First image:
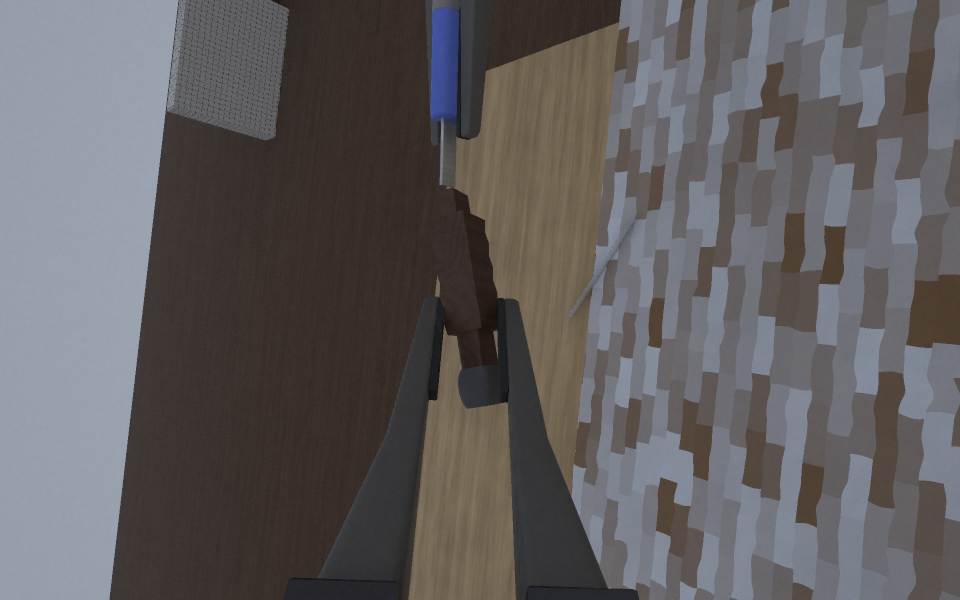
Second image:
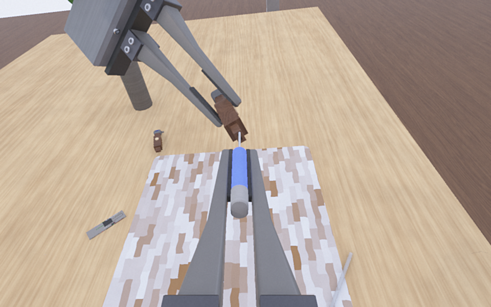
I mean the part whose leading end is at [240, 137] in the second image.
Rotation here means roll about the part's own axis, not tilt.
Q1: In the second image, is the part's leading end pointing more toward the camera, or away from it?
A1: Toward
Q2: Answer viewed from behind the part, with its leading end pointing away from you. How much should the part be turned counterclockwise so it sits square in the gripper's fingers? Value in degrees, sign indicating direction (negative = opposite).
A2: -29
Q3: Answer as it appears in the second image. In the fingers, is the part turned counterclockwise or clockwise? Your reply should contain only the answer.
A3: Clockwise
